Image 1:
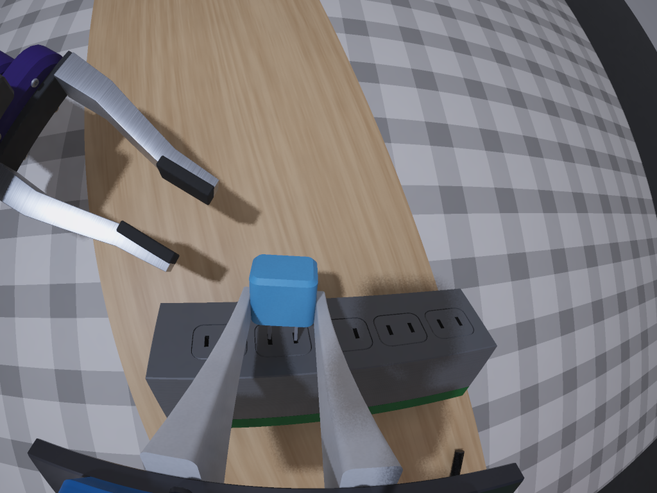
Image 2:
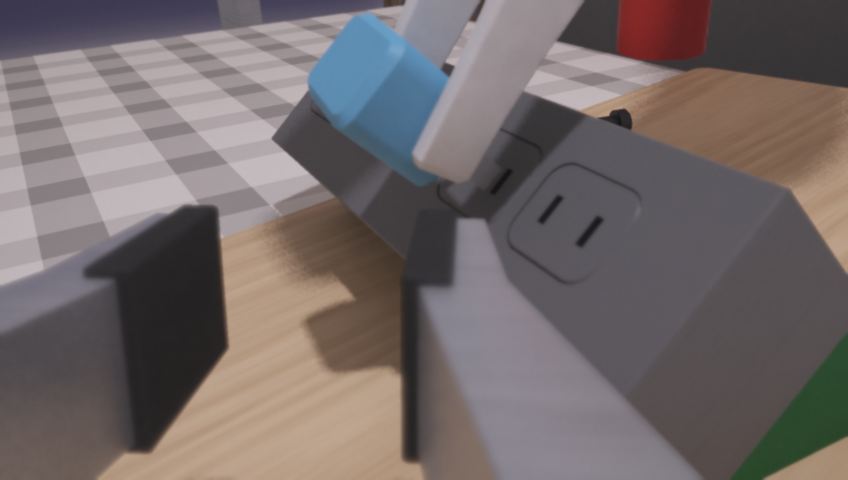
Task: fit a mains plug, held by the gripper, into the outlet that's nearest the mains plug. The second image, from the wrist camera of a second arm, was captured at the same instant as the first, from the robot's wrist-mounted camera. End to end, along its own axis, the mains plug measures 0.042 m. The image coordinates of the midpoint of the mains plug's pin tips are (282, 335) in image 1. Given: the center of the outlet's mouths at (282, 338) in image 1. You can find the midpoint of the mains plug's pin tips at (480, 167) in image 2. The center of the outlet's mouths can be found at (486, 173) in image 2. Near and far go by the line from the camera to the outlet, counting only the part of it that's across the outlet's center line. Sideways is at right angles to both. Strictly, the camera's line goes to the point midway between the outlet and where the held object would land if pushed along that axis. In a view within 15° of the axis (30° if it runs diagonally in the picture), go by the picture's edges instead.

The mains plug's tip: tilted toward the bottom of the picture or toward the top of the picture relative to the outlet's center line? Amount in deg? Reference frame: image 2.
3 deg up
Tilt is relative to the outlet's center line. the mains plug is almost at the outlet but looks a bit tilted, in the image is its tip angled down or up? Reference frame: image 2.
its tip is angled up.
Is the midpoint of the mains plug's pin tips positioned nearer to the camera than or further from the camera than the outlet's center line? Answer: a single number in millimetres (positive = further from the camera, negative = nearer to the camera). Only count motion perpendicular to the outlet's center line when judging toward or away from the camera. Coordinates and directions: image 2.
0
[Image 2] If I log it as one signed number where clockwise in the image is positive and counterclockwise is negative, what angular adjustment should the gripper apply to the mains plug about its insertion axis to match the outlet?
-8°
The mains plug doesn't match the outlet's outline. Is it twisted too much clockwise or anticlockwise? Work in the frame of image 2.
clockwise
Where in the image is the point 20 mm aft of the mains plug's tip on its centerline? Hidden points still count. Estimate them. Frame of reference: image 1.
(283, 305)
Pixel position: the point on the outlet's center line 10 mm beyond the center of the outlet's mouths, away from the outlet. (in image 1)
(282, 325)
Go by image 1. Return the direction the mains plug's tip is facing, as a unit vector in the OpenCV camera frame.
[-0.11, 0.85, 0.52]
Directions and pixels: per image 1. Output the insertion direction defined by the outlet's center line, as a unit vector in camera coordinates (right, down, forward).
[-0.12, 0.81, 0.57]
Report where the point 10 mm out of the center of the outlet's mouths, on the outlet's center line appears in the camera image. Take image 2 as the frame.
(460, 149)
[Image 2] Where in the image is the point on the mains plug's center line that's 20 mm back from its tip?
(420, 121)
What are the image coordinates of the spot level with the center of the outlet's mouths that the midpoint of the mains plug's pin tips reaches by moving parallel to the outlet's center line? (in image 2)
(486, 173)
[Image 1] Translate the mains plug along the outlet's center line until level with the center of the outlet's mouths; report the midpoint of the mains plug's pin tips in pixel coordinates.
(282, 338)
